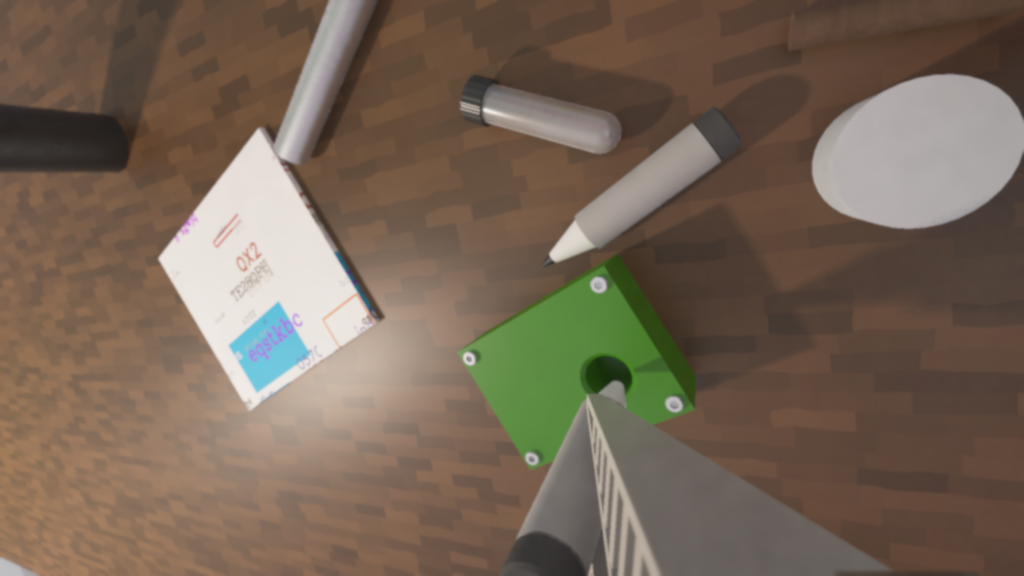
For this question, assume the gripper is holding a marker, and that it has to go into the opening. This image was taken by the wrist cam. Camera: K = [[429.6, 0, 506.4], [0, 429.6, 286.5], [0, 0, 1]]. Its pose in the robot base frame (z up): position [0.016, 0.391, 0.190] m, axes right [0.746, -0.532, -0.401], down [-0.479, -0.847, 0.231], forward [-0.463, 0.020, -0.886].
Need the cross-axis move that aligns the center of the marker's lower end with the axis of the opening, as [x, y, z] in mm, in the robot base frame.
[-6.7, 0.5, 0.0]

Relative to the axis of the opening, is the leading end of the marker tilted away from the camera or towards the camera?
towards

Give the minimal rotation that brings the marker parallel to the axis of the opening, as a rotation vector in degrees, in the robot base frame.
[-5, 5, 0]

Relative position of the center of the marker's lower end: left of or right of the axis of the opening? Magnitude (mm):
right, 4.5 mm

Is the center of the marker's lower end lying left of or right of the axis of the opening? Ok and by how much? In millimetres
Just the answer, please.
right, 4.5 mm

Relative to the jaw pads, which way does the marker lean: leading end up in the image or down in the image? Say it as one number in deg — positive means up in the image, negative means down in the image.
+7.4

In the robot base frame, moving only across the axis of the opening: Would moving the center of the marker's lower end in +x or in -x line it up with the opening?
-x

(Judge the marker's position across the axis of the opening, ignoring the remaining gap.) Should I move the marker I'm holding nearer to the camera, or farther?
I should move it farther.

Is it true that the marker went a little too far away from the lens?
No

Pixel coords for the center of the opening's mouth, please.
[607, 379]

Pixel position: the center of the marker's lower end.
[620, 378]

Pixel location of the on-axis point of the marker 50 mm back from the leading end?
[588, 461]

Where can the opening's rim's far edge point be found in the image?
[599, 398]

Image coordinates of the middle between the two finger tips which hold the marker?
[591, 437]

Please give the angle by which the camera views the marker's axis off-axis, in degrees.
33.8°

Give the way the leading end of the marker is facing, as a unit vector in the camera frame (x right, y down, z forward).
[0.42, -0.34, 0.84]

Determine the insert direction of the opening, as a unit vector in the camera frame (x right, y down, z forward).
[0.40, -0.23, 0.89]

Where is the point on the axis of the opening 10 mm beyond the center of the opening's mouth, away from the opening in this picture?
[602, 389]

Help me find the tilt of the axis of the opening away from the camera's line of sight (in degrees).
27.5°

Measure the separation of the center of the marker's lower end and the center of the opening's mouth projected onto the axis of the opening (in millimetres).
3.9 mm

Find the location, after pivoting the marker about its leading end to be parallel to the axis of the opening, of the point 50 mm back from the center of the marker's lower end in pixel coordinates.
[593, 446]

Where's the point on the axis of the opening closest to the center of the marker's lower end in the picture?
[605, 383]

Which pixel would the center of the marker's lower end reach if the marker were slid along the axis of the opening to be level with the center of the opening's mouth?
[621, 374]

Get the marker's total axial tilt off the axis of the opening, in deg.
7.1°
